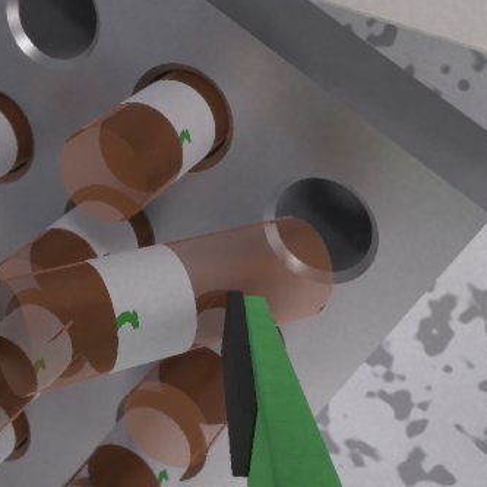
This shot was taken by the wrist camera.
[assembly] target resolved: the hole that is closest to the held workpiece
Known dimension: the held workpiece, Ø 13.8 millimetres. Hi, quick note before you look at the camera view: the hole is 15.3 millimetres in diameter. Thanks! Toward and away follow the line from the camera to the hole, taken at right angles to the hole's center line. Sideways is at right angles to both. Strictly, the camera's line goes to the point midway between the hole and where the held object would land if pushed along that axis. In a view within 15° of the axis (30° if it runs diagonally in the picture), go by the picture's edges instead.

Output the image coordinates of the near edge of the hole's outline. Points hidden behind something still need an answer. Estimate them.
(347, 194)
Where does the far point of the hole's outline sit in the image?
(293, 262)
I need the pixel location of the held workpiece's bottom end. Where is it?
(304, 264)
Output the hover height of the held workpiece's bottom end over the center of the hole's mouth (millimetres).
12
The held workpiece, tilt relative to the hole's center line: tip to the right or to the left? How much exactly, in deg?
30° right
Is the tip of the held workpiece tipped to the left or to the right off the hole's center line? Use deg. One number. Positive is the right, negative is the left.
30
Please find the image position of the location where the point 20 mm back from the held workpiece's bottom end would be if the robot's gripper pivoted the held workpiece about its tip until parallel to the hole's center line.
(247, 337)
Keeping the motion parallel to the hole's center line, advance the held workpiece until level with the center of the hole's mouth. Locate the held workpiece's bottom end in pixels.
(332, 227)
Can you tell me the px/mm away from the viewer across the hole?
5.7
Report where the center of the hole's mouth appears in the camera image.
(319, 229)
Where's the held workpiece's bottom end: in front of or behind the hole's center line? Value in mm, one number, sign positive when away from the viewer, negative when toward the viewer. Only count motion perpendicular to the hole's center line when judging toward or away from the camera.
-2
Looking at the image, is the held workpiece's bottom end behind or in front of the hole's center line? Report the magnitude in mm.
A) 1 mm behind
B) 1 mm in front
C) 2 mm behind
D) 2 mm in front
D
